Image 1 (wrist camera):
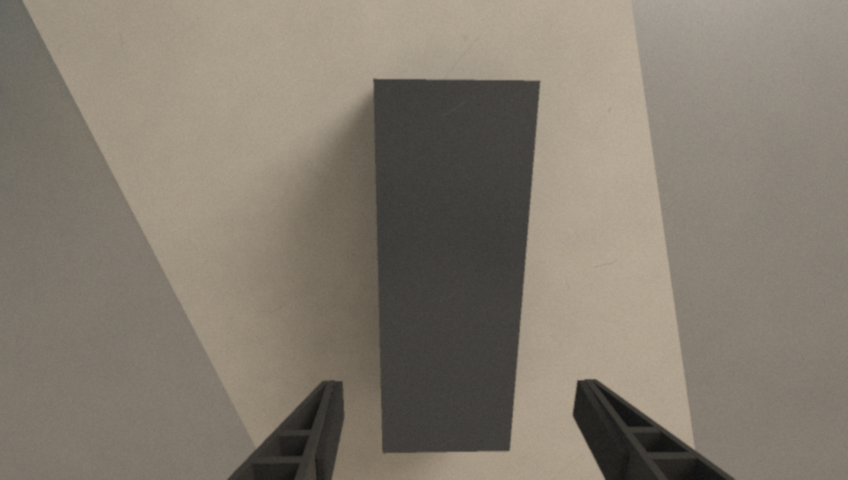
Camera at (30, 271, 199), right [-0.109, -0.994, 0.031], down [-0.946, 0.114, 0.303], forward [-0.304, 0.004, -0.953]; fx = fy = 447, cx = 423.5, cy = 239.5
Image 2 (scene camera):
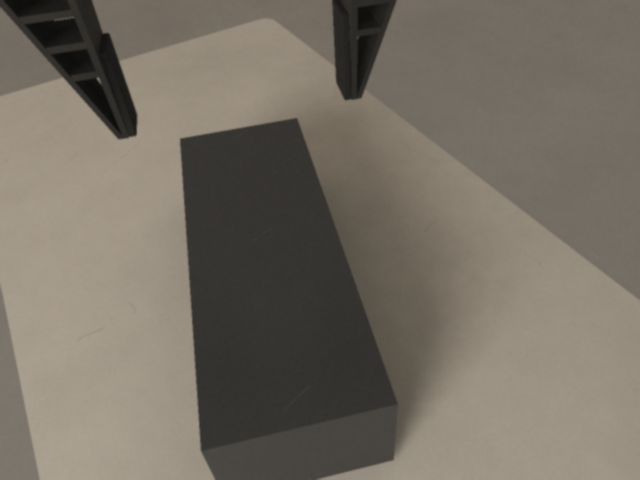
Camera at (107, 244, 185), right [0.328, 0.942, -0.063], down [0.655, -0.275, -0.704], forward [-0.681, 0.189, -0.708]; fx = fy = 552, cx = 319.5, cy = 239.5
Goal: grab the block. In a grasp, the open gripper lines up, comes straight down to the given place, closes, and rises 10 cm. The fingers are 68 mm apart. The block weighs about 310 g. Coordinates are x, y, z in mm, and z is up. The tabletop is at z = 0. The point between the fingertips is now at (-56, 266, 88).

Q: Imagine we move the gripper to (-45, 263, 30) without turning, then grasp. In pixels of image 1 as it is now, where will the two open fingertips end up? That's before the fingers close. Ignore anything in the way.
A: (368, 285) and (533, 285)

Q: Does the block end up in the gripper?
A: Yes
